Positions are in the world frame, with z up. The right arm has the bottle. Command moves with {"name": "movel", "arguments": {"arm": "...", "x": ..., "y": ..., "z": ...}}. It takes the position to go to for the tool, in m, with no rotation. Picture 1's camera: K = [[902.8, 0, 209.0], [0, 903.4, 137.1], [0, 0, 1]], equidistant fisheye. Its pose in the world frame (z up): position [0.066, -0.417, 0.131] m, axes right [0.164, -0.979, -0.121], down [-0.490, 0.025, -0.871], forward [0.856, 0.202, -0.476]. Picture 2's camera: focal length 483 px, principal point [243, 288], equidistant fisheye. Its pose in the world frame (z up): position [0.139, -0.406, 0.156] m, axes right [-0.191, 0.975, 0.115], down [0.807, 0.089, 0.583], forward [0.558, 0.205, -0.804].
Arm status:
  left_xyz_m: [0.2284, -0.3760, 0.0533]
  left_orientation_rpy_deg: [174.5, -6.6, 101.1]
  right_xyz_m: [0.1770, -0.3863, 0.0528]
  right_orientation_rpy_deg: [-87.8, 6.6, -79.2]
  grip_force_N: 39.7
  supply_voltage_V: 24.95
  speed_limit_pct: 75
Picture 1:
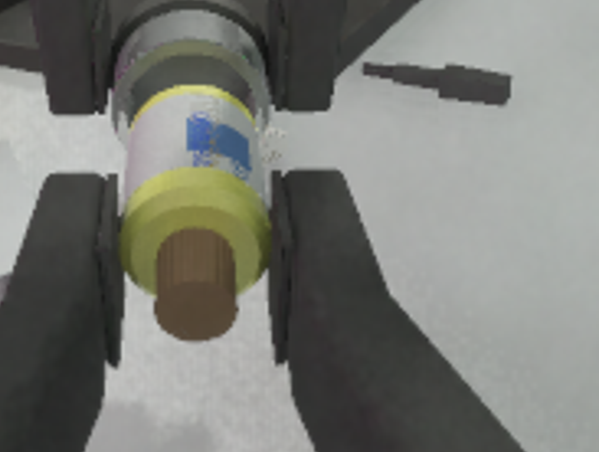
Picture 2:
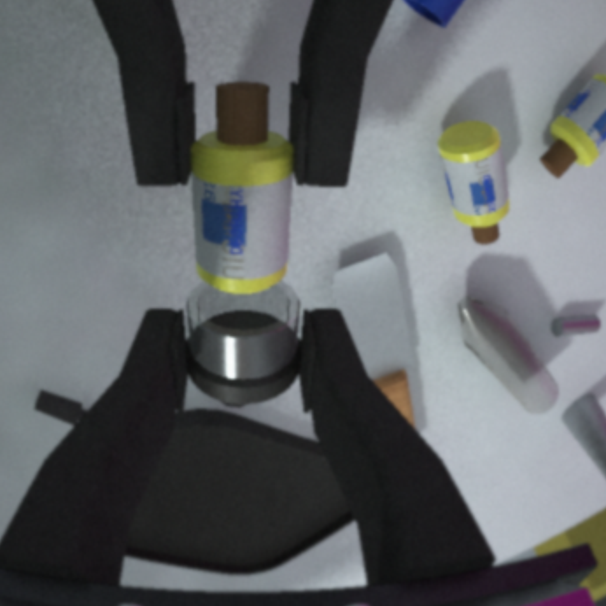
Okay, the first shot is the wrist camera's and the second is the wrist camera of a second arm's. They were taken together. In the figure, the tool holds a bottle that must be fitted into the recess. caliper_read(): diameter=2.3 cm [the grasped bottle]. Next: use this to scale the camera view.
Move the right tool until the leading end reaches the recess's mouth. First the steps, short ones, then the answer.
Now at [0.1770, -0.3863, 0.0528]
Move by [0.0084, 0.0020, 0.0005]
x: 0.1770 + 0.0084 = 0.1854
y: -0.3863 + 0.0020 = -0.3843
z: 0.0528 + 0.0005 = 0.0533
So: {"name": "movel", "arguments": {"arm": "right", "x": 0.1854, "y": -0.3843, "z": 0.0533}}
